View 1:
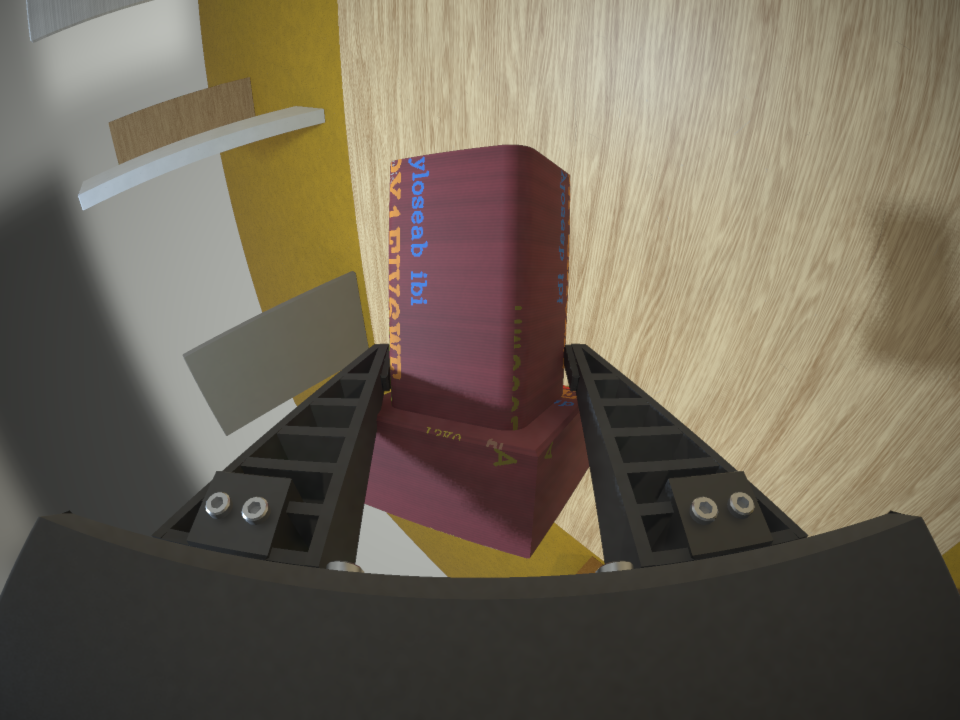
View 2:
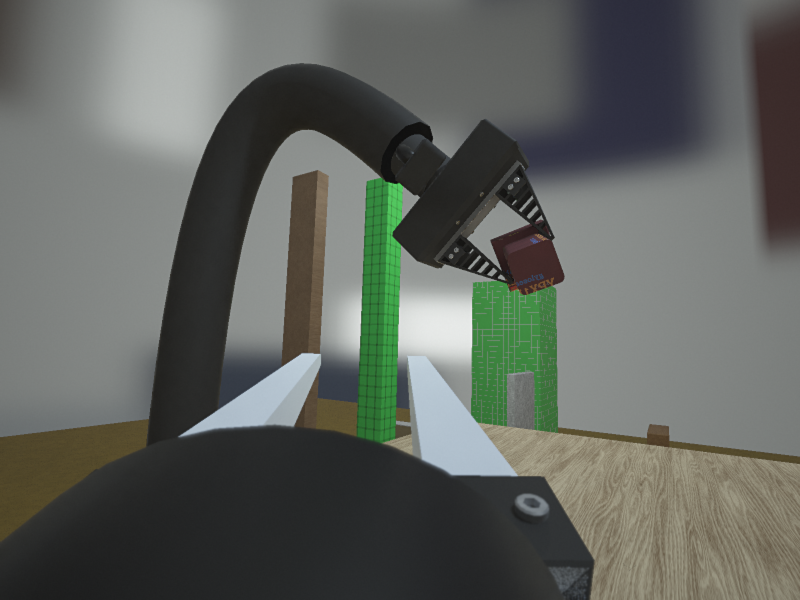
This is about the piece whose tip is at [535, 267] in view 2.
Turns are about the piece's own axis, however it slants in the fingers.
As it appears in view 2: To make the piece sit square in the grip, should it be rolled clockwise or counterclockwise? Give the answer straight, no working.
counterclockwise

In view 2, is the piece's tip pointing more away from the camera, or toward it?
toward
